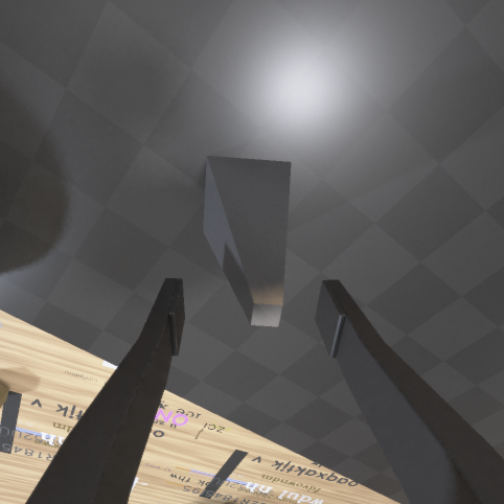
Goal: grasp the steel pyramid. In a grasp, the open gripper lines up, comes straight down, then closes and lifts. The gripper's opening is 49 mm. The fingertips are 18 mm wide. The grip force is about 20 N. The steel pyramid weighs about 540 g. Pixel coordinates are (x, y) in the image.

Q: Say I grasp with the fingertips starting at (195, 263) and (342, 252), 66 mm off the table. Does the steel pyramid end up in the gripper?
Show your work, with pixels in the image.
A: Way in: clear.
The fingers overlap it by 25 mm from their tips.
Width at the pads: 19 mm
Once gripped, the pads press on it about 10° from head-on.
Weight: about 540 g
Center of mass: (248, 218), 1 mm horizontally from the middle of where it's gripped
The pads can hold that.
Answer: Yes
